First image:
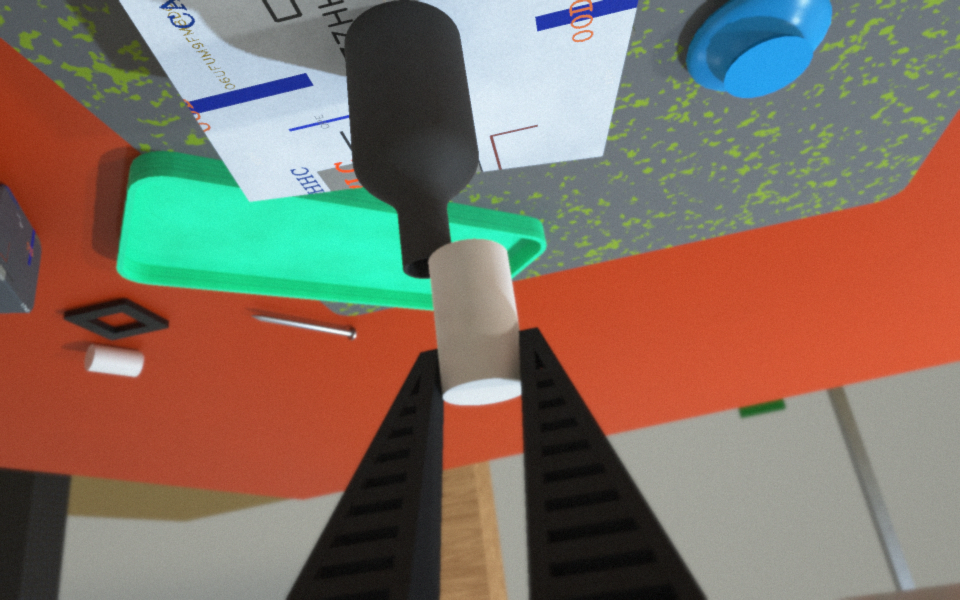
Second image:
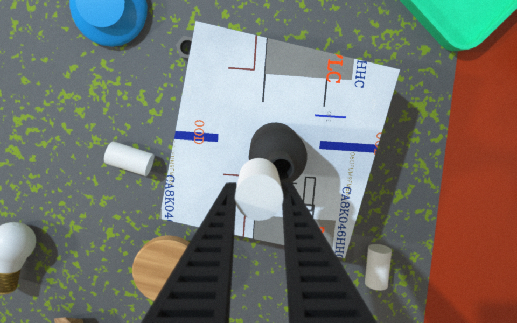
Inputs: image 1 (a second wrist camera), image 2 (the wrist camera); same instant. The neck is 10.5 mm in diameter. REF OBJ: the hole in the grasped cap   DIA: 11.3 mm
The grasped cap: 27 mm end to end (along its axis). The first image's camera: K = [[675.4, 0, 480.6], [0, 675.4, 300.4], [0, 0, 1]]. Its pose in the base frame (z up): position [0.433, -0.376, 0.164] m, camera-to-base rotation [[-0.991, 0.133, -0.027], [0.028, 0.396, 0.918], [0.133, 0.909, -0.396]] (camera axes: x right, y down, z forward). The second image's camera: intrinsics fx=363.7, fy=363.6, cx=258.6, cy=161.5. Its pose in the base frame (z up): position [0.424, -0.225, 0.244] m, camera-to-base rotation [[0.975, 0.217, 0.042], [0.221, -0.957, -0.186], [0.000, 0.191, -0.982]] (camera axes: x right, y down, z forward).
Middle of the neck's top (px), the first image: (428, 267)
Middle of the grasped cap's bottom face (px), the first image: (467, 257)
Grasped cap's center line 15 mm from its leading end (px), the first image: (477, 328)
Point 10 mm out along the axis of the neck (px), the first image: (433, 313)
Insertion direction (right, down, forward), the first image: [-0.13, -0.91, 0.40]
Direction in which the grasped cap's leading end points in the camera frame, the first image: [-0.13, -0.90, 0.41]
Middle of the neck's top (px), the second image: (281, 169)
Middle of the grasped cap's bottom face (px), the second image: (258, 177)
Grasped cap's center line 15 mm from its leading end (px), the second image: (259, 187)
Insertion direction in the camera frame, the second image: [0.00, -0.19, 0.98]
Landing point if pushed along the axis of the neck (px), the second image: (258, 176)
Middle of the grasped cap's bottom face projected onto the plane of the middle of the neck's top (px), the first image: (467, 251)
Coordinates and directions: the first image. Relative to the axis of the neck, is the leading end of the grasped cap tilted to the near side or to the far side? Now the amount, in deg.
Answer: 1° to the far side
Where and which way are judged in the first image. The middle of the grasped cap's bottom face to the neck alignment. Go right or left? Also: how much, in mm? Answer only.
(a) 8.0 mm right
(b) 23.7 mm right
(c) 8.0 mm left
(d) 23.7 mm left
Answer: c
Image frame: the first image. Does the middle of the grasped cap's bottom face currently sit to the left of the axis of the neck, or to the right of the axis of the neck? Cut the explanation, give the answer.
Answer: Right
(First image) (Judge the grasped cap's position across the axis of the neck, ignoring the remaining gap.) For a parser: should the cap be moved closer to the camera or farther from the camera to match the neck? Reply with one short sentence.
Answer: It should be moved farther from the camera.
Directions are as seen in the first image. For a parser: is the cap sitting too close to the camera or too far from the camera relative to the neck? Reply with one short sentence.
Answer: It is too close to the camera.
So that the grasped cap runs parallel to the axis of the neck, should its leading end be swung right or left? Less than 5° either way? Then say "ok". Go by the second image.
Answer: ok
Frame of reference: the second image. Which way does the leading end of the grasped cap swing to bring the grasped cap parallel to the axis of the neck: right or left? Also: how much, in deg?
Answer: 0°
